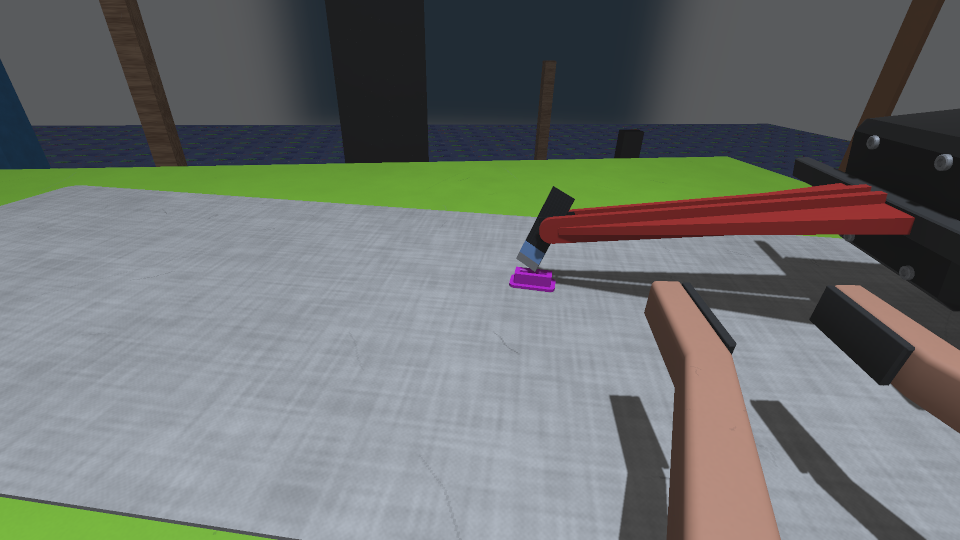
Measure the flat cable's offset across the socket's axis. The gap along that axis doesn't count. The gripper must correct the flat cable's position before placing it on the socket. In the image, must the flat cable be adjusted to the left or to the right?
To the right
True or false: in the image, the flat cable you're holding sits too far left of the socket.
True
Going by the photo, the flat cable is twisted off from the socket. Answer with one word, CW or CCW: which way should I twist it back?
CCW
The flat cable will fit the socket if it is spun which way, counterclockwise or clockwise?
counterclockwise
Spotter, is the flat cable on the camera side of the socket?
No
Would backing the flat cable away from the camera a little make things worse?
Yes
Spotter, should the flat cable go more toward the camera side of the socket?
Yes
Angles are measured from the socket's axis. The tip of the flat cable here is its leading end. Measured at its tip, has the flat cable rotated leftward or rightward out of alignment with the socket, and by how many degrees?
Leftward, 20.2°
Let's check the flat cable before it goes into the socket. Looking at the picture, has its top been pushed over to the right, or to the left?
Right
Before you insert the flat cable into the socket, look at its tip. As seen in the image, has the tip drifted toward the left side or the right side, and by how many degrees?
The left side, 20.2 degrees
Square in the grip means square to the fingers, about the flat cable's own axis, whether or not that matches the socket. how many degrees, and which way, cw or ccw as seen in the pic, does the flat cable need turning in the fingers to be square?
23.9° ccw
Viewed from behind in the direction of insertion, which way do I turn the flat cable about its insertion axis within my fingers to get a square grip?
Anticlockwise
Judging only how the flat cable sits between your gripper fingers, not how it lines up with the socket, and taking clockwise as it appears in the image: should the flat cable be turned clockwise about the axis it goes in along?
No
